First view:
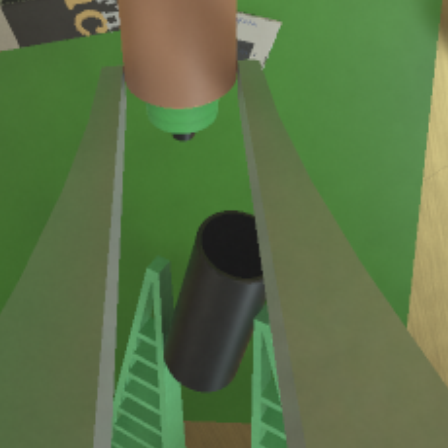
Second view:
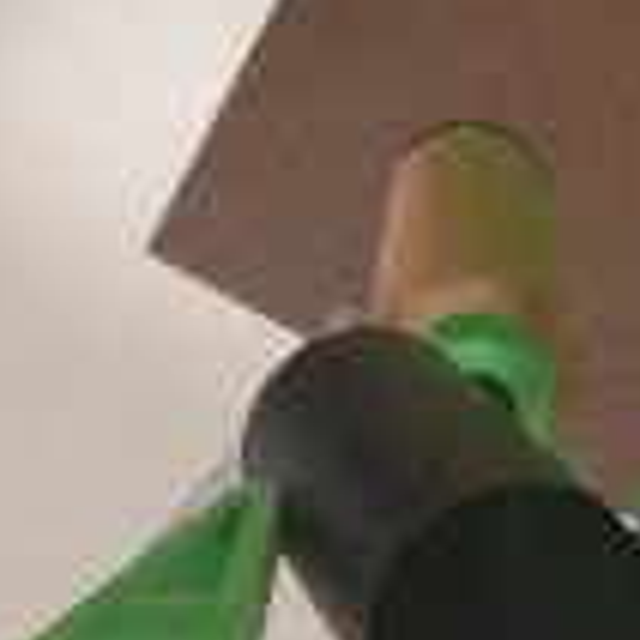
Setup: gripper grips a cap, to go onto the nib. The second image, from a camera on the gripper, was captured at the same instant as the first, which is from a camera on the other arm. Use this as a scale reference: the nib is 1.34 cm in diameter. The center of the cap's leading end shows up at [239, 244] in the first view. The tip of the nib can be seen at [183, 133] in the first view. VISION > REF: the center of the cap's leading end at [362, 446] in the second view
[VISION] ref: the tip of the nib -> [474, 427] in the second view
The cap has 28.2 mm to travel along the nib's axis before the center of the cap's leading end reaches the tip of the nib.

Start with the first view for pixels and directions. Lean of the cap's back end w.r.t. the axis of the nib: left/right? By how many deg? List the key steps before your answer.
Leading end at [239, 244]
30 mm back along its center line: [210, 329]
If it were straight, that would be at [240, 347]
The difference has a component of 29.6 px left
At about 4.77 px/mm, that's 29.6 / 4.77 = 6.2 mm
Its back end leans asin(6.2 / 30) = 12° that way, so its leading end points right
=> 12° left
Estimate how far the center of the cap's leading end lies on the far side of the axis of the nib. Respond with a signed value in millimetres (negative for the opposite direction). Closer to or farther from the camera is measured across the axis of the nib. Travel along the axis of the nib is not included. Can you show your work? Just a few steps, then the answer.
The first view: leading end at [239, 244], nib at [183, 133]
The second view: leading end at [362, 446], nib at [474, 427]
Let g be the gap along the axis, d the offset away from the first view's camera, and s the offset to the right in the first view
s ≈ 9.7 mm
In the first view it looks 21.5 mm out along the axis: 0.78 g - 0.63 d + 0.03 s = 21.5
In the second view it looks 1.1 mm out along the axis: 0.25 g - 0.82 d - 0.52 s = 1.1
Solving: g = 28.0 mm, d = 1.1 mm
=> 1.1
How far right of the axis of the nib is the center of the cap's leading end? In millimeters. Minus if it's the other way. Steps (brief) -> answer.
Leading end at [239, 244], nib at [183, 133]
Gap along the axis ≈ 28.2 mm
Pushed straight on, it lands at [239, 129]
Its miss has a component of 55.7 px right
Scale that way ≈ 5.76 px/mm
Offset = 55.7 / 5.76 = 9.7 mm
=> 9.7
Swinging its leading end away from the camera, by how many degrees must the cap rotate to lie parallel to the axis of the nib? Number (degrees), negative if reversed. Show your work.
Leading end at [239, 244]
30 mm back along its center line: [210, 329]
If it were straight, that would be at [240, 347]
The difference has a component of 14.6 px farther from the camera
At about 3.96 px/mm, that's 14.6 / 3.96 = 3.7 mm
Its back end leans asin(3.7 / 30) = 7° that way, so its leading end points closer to the camera
=> 7
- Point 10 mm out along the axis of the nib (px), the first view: [185, 177]
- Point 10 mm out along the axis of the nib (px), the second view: [475, 460]
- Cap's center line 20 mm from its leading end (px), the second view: [430, 529]
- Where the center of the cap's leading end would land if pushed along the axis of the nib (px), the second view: [375, 354]
